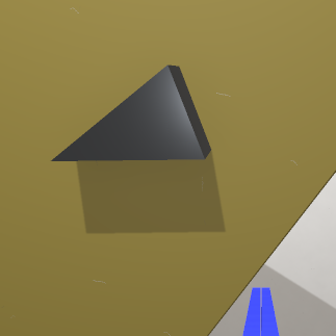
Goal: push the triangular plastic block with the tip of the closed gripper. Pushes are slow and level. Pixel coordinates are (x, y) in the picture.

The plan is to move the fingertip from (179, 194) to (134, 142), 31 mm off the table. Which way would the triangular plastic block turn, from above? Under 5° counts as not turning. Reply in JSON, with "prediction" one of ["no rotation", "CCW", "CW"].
{"prediction": "CW"}
